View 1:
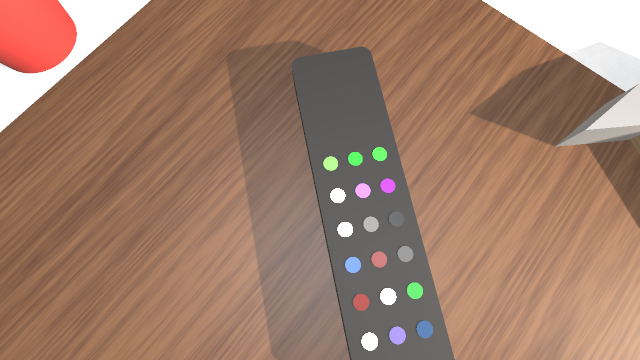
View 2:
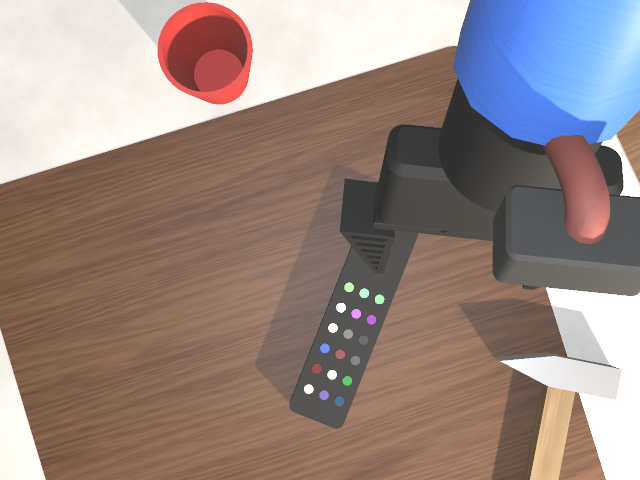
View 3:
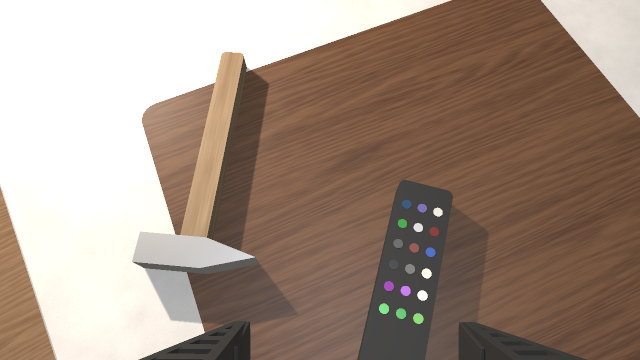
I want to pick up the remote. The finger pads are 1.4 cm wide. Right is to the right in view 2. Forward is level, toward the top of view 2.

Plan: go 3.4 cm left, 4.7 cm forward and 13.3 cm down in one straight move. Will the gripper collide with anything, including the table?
No.
